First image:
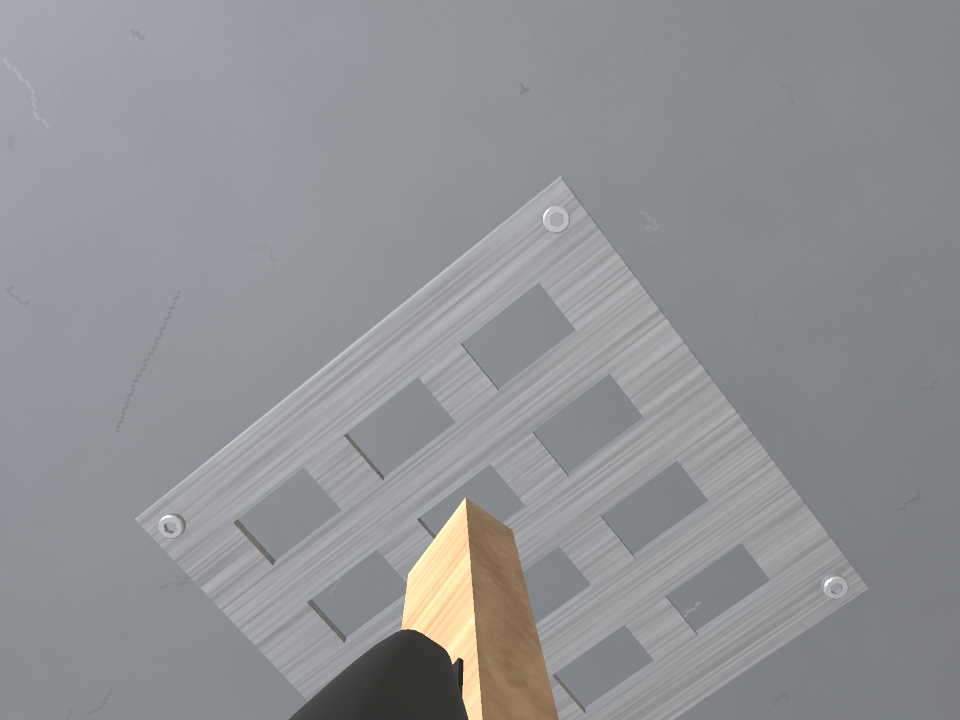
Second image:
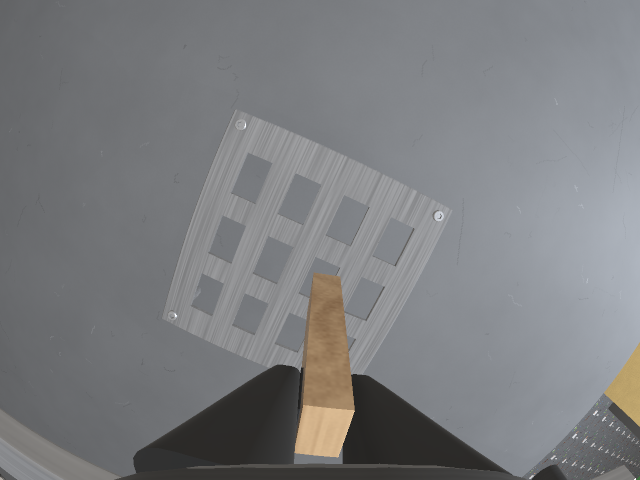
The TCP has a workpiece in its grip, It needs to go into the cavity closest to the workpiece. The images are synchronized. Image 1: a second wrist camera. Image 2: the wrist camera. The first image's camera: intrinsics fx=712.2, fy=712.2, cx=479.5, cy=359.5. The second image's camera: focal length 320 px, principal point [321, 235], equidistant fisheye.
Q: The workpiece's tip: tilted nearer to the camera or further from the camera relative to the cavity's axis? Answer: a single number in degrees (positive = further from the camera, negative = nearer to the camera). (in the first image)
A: 3.9

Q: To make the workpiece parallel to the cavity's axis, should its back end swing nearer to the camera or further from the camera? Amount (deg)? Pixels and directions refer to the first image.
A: 3.9 deg further

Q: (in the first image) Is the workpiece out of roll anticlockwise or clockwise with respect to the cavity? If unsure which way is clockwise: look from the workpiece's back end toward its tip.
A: Anticlockwise

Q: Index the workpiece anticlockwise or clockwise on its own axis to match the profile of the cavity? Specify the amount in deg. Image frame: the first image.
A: 15.2 deg clockwise
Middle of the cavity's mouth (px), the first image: [471, 513]
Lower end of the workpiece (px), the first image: [460, 551]
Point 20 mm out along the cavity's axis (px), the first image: [470, 562]
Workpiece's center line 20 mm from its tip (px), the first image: [462, 607]
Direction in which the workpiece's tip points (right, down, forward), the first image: [-0.05, -0.13, 0.99]
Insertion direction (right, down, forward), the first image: [0.00, -0.20, 0.98]
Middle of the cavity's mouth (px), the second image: [319, 280]
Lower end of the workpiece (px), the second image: [323, 294]
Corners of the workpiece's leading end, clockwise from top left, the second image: [313, 272], [340, 276], [332, 314], [307, 311]
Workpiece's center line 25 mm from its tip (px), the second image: [323, 329]
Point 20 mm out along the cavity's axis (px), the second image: [318, 298]
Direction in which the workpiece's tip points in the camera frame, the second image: [0.01, -0.27, 0.96]
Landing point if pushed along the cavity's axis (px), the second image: [323, 279]
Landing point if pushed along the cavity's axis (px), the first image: [462, 512]
